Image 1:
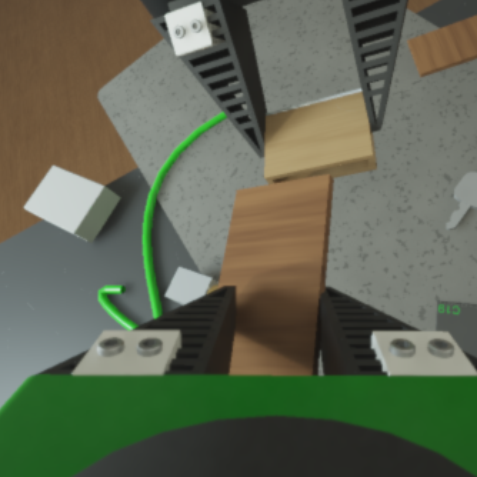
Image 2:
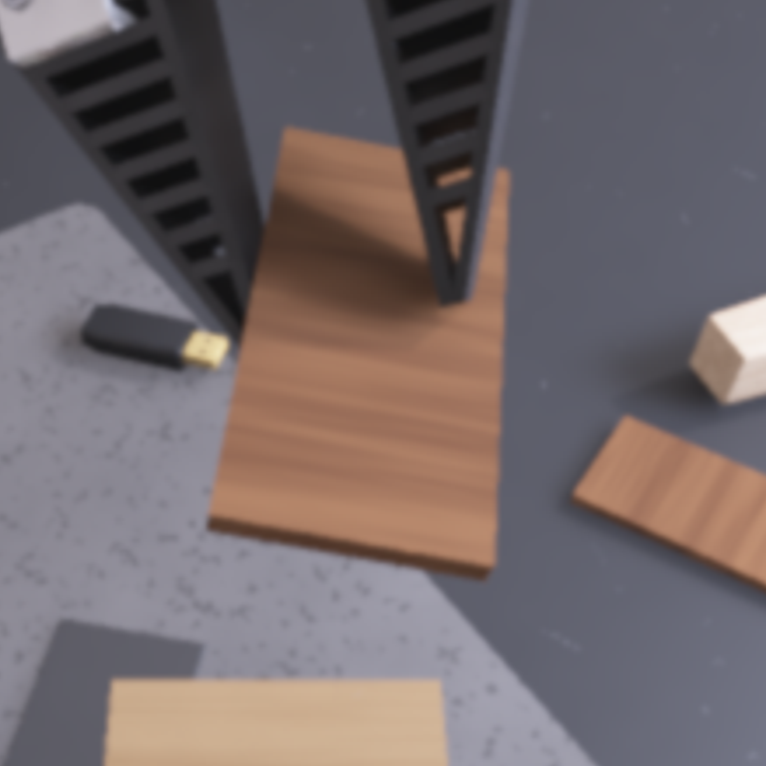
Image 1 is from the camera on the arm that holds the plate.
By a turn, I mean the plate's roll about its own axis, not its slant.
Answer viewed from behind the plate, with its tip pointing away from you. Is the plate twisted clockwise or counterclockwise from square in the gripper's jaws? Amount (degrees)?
counterclockwise, 29°
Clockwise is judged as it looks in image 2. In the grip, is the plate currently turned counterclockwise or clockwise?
clockwise
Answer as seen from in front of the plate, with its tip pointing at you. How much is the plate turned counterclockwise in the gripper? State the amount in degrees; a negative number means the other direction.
-29
